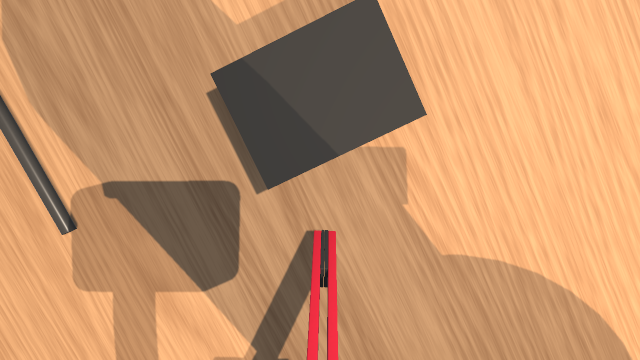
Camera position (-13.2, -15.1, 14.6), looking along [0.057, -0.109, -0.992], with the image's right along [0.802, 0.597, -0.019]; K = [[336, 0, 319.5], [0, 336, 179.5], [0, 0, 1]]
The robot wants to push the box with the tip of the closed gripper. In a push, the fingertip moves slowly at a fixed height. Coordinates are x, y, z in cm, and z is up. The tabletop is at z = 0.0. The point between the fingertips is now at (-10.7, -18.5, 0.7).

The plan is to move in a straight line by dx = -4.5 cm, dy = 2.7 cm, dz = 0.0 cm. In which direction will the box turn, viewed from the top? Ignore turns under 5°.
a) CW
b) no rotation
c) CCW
a
